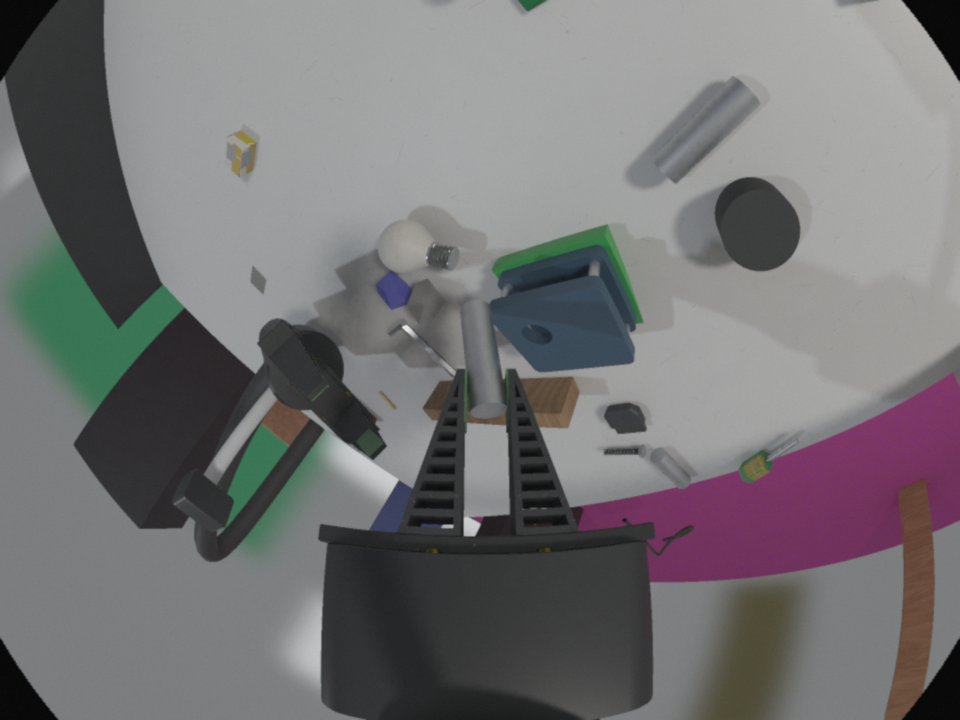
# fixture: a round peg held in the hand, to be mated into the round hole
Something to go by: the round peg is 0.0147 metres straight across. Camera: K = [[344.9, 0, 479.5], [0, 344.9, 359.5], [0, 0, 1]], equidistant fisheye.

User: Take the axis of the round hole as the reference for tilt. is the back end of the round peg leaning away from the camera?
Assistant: no
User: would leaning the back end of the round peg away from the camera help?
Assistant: yes
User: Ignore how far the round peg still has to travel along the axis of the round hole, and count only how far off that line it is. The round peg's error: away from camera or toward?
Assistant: Toward the camera.
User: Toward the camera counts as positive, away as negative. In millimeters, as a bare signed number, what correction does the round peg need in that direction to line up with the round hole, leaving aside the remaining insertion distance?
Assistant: -10.6
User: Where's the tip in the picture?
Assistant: (475, 310)
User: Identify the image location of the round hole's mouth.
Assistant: (537, 335)
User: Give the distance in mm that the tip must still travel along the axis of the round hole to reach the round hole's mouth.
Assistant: 5.0 mm
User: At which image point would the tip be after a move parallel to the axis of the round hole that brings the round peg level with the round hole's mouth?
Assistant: (478, 302)
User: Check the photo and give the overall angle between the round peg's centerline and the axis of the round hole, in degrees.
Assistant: 23 degrees
